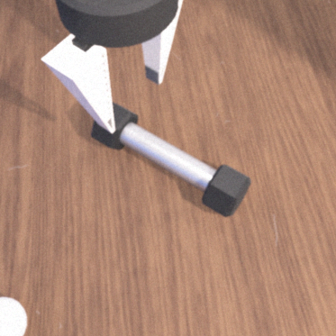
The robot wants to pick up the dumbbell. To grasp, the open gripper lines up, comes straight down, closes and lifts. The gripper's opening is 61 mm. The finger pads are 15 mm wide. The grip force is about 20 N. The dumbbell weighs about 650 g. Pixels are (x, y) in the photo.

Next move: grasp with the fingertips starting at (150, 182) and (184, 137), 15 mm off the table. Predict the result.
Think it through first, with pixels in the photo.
Way in: clear.
The fingers overlap it by 18 mm from their tips.
Width at the pads: 23 mm
Once gripped, the pads press on it head-on.
Weight: about 650 g
Center of mass: (168, 156), 1 mm horizontally from the middle of where it's gripped
The pads can hold that.
Answer: It's held firmly, and lifts cleanly.
